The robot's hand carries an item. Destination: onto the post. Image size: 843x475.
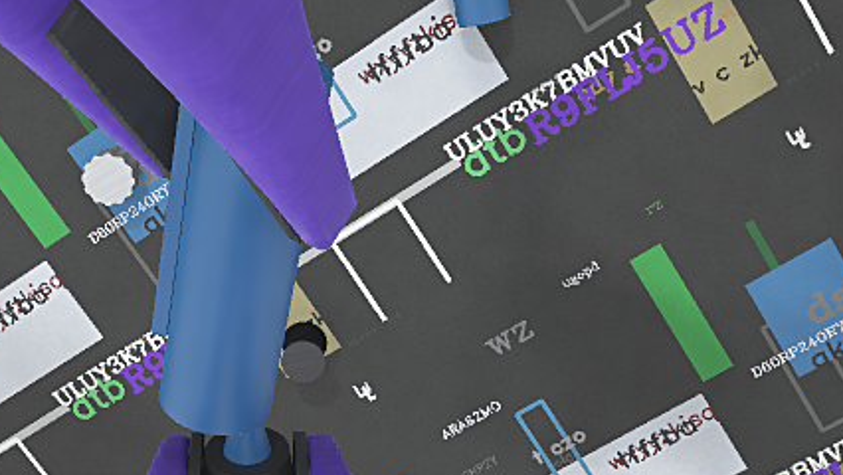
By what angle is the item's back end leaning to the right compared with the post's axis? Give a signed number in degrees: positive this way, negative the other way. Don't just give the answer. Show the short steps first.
Leading end at (214, 403)
30 mm back along its center line: (241, 240)
If it were straight, that would be at (206, 238)
The difference has a component of 34.4 px to the right
At about 6.56 px/mm, that's 34.4 / 6.56 = 5.2 mm
Its back end leans asin(5.2 / 30) = 10° that way, so its leading end points to the left
=> 10
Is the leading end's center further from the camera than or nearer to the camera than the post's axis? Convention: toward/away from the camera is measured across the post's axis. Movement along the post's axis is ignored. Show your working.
Leading end at (214, 403), post at (246, 414)
Gap along the axis ≈ 1.7 mm
Pushed straight on, it lands at (215, 411)
Its miss has a component of 4.8 px further from the camera
Scale that way ≈ 3.46 px/mm
Offset = 4.8 / 3.46 = 1.4 mm
=> further
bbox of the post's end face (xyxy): [231, 406, 260, 423]
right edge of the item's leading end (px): (270, 408)
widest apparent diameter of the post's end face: 29 px
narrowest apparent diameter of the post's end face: 17 px
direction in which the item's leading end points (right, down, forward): [-0.15, 0.88, 0.44]
